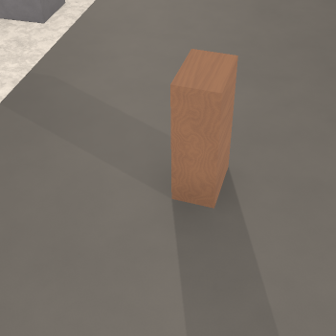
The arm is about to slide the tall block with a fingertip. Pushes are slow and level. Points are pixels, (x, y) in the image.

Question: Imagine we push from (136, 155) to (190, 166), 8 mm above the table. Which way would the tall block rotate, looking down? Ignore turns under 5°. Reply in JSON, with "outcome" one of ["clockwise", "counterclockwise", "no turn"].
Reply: {"outcome": "clockwise"}
